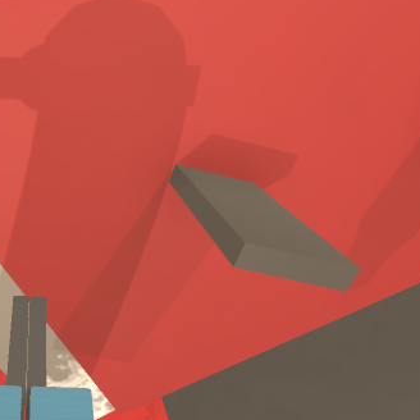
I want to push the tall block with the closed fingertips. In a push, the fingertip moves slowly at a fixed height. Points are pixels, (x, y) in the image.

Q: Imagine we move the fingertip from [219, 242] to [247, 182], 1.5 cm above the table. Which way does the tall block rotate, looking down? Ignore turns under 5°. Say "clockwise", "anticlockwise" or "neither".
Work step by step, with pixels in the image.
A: In the image, it goes mostly up.
The center of mass is at [245, 216]. Projected to the push's height, it's at [218, 189].
The push's line passes right of the center of mass.
Pushing up, right of the center of mass, turns it counterclockwise.
Answer: anticlockwise
